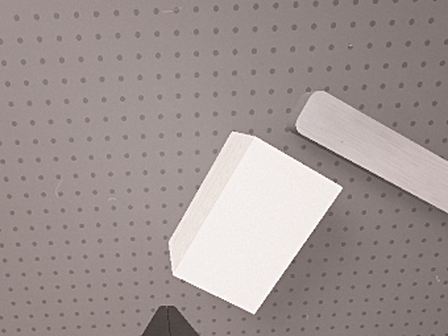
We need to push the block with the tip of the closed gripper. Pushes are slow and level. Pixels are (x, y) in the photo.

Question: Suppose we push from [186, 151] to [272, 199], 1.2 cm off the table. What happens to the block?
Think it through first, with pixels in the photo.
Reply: In the photo, it goes mostly right.
The center of mass is at [242, 219]. Projected to the push's height, it's at [237, 213].
The push's line passes above the center of mass.
Pushing right, above the center of mass, turns it clockwise.
Answer: It slides, and turns clockwise by about 50° (seen from above).
